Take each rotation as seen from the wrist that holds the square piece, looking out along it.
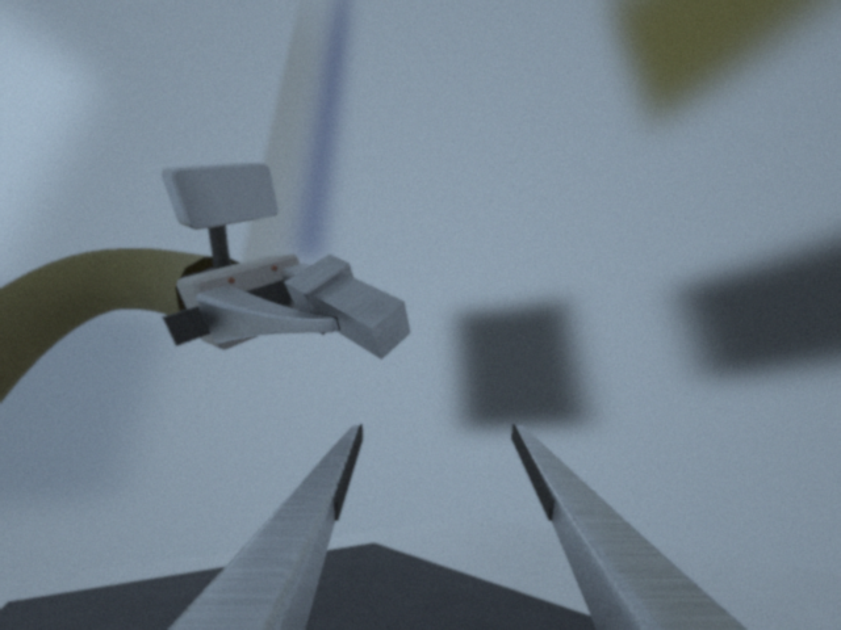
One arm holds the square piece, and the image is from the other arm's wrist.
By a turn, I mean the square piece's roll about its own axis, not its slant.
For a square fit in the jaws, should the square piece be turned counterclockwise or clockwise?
counterclockwise
